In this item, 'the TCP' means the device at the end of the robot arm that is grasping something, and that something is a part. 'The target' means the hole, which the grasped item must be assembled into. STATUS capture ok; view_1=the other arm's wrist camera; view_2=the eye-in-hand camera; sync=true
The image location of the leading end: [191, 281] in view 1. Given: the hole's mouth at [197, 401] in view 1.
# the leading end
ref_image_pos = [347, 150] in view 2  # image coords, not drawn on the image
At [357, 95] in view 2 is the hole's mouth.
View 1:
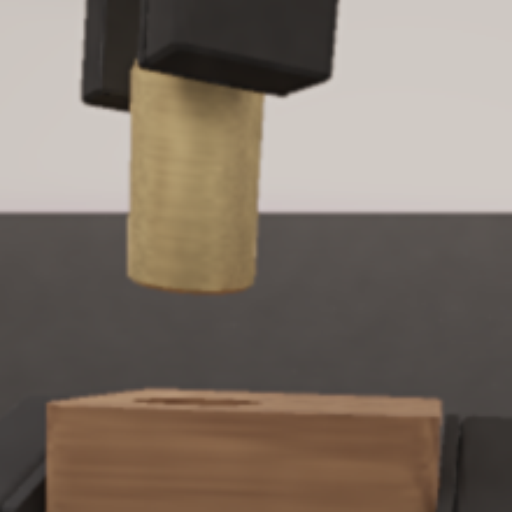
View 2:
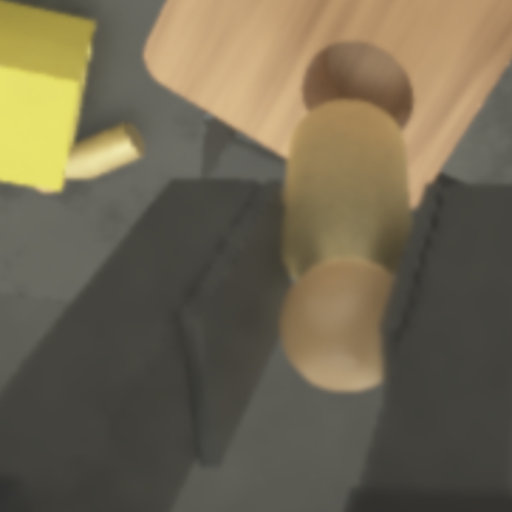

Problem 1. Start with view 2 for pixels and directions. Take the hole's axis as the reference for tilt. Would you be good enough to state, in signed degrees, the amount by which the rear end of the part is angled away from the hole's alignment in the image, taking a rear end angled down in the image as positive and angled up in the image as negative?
+3°
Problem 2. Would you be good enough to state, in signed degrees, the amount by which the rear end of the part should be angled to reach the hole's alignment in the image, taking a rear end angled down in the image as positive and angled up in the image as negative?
-3°
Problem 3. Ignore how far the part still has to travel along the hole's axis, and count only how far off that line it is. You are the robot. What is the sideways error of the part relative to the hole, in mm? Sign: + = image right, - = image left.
+2.0 mm
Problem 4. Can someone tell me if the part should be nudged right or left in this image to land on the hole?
It should be nudged left.
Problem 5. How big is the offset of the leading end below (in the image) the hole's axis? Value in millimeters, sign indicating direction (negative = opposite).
1.6
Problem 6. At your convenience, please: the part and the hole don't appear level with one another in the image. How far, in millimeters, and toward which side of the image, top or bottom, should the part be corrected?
Toward the top, 1.6 mm
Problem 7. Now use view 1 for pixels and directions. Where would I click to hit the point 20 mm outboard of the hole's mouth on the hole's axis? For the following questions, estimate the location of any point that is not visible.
[201, 214]
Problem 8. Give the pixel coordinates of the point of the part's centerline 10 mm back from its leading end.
[195, 184]
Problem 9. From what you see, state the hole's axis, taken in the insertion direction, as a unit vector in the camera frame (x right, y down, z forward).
[-0.03, 1.00, 0.07]
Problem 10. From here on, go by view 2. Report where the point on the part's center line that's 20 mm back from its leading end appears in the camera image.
[347, 242]
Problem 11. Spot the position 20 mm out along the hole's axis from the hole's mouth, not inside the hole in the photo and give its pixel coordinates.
[310, 163]
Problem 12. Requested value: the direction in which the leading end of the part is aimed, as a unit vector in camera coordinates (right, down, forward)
[-0.12, -0.49, 0.86]
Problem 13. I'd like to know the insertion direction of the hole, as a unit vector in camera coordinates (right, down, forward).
[0.13, -0.44, 0.89]
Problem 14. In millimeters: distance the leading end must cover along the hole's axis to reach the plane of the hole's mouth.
12.7 mm
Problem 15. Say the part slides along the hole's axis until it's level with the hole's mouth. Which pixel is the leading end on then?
[374, 108]
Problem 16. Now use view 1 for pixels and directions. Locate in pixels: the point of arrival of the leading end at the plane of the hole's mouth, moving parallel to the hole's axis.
[189, 402]
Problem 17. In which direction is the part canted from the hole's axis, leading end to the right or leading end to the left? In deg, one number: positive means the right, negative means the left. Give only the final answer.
-1
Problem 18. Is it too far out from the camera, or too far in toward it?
Too far in toward the camera, 2.4 mm.
